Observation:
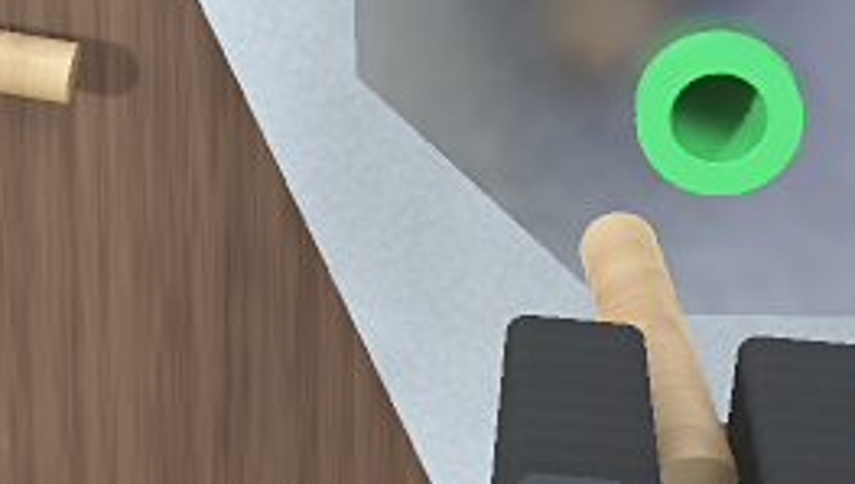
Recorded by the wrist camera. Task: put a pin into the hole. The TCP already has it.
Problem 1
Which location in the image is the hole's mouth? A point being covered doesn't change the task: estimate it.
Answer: (719, 119)

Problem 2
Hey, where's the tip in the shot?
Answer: (618, 247)

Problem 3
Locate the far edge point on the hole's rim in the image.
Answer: (726, 163)

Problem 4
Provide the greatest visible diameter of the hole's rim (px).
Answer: 98 px

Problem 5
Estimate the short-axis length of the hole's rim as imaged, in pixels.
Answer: 89 px

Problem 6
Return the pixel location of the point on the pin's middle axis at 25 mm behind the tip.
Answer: (678, 439)

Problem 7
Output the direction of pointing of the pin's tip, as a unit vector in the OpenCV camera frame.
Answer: [-0.05, -0.25, 0.97]

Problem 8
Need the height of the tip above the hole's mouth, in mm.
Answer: 13 mm

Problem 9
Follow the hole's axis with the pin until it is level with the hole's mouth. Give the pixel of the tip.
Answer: (609, 166)

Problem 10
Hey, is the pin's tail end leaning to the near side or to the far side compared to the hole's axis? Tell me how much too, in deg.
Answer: Far side, 1°

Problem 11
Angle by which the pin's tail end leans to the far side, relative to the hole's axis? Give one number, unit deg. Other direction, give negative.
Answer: +1

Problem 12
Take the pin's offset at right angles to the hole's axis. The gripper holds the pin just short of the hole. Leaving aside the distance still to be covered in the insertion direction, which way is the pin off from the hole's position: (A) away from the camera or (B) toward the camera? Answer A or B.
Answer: A

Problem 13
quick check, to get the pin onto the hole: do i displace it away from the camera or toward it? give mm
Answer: toward the camera, 3 mm

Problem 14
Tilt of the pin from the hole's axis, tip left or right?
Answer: Left

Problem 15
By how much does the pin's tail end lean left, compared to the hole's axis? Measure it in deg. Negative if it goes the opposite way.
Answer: -6

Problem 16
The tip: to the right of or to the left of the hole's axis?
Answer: Left

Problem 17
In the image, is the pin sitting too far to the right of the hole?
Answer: No
